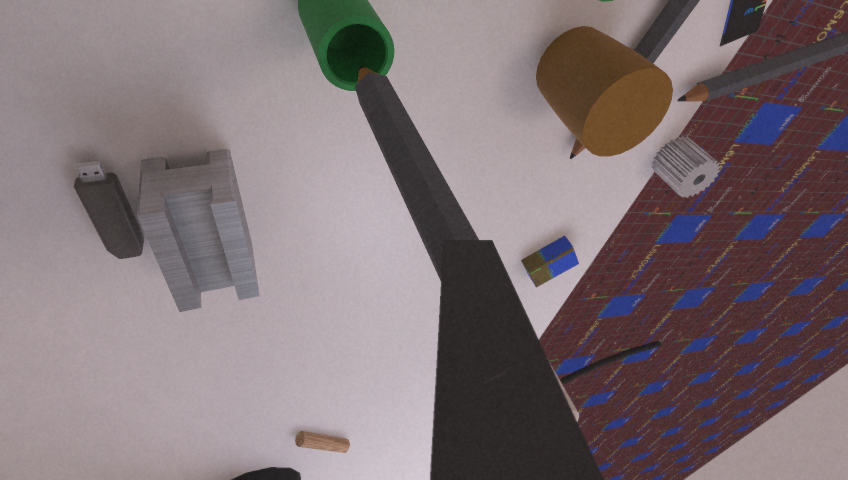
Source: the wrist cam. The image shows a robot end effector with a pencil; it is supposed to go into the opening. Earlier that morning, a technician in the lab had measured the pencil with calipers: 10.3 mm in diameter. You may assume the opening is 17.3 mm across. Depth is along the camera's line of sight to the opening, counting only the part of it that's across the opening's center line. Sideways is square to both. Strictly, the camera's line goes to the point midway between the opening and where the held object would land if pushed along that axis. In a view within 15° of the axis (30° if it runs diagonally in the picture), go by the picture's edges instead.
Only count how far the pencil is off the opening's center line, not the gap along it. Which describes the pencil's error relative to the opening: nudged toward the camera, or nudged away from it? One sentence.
It's nudged away from the camera.
